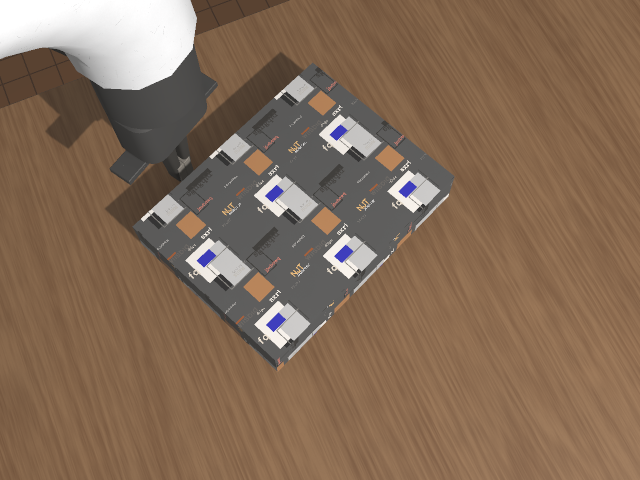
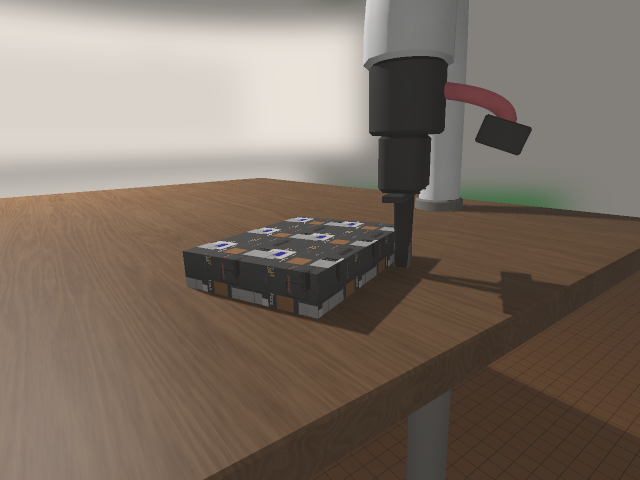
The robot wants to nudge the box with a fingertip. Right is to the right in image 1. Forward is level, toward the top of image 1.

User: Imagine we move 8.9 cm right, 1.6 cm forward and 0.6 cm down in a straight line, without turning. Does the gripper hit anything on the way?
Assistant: Yes.
